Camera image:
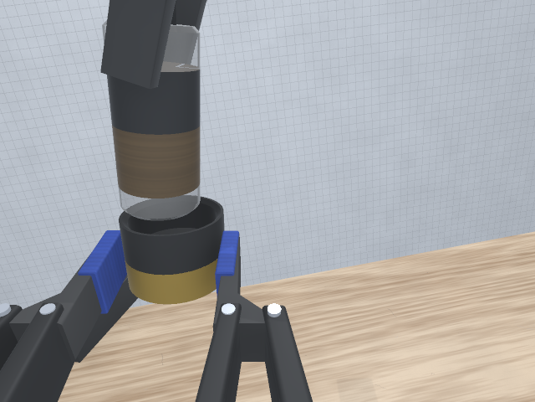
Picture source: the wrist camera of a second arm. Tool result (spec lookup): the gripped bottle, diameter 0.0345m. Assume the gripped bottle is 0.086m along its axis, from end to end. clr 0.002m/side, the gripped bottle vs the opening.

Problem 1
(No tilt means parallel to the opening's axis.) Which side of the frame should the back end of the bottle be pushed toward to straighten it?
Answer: Left

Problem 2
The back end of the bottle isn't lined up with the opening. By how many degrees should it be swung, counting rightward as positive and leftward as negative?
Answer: -3°

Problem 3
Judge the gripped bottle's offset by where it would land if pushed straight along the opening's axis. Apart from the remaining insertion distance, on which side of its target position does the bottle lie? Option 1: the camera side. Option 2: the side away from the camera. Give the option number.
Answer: 2

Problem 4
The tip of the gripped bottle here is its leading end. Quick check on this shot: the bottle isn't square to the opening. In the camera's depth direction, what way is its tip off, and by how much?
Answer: Away from the camera, 5°

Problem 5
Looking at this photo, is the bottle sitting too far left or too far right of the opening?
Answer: It's sitting too far left.
